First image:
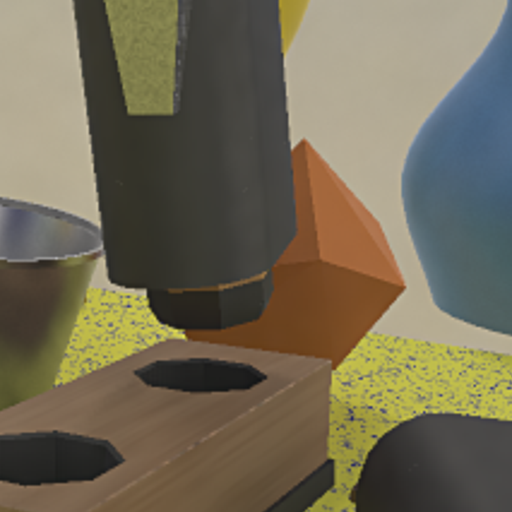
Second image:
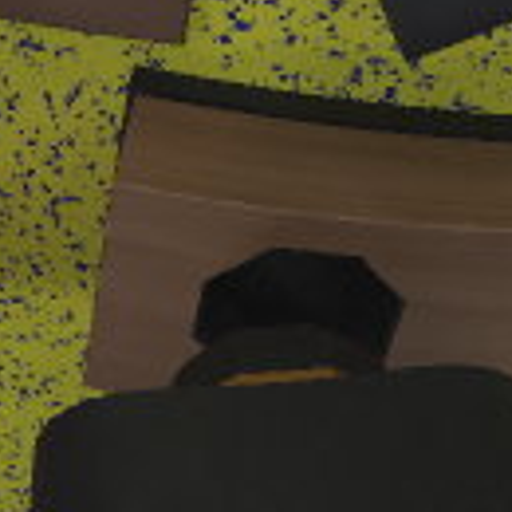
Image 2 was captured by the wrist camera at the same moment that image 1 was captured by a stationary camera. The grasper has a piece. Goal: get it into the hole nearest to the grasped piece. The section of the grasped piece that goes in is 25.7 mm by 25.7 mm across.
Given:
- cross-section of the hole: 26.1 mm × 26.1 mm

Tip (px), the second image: (275, 377)
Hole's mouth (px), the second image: (297, 322)
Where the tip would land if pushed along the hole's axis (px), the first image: (211, 372)
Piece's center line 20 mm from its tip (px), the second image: (294, 499)
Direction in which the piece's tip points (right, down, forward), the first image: [0.13, 0.96, 0.27]
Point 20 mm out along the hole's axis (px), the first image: (202, 285)
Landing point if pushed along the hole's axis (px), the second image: (275, 314)
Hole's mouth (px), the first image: (200, 374)
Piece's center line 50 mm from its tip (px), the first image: (189, 86)
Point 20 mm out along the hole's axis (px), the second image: (302, 422)
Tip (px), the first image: (212, 314)

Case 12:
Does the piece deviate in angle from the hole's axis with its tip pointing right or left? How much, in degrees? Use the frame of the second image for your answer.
Left, 5 degrees

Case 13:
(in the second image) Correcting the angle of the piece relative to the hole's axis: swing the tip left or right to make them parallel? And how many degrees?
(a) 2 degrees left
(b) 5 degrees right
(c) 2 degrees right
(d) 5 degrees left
b

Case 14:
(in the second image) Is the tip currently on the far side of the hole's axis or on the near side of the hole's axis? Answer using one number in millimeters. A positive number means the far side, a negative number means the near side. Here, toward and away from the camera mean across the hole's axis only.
-1.8

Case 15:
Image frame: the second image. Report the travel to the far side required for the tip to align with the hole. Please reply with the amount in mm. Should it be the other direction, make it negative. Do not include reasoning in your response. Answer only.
1.8

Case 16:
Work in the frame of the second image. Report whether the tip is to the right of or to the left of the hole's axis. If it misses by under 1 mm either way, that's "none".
Left

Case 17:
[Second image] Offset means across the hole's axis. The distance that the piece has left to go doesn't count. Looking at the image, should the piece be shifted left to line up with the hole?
No
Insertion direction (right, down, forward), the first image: [0.00, 0.98, 0.21]

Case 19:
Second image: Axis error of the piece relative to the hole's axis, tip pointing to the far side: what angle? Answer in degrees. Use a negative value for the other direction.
-6

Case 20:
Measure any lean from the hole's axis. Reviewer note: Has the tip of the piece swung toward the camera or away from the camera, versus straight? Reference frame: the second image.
The tip has swung 6° toward the camera.

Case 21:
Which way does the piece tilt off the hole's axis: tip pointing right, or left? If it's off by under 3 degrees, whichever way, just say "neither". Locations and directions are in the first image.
Right
